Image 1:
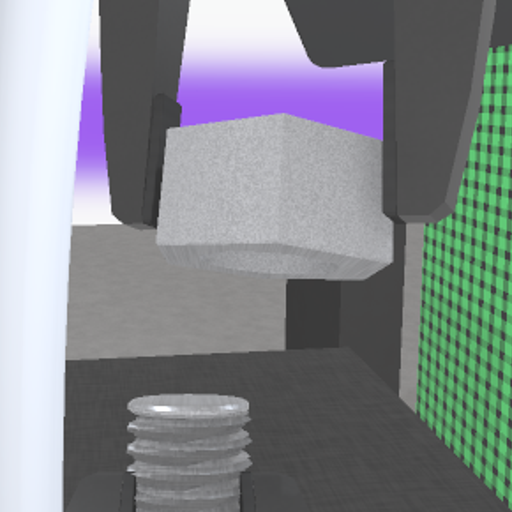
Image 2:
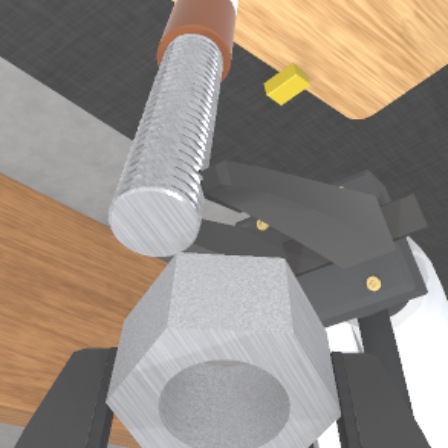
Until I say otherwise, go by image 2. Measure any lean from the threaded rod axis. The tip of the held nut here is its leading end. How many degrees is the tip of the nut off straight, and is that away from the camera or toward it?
5.6°, away from the camera
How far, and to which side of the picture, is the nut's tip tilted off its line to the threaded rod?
1.9° to the left
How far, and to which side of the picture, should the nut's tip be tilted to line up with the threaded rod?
1.9° to the right
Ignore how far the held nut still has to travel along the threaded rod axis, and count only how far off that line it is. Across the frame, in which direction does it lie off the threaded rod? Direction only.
right
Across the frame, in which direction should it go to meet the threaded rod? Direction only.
left
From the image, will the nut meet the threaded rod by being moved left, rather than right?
Yes
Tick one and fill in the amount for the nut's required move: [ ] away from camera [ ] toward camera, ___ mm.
Toward camera, 2.3 mm
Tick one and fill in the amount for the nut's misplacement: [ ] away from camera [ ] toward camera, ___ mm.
Away from camera, 2.3 mm
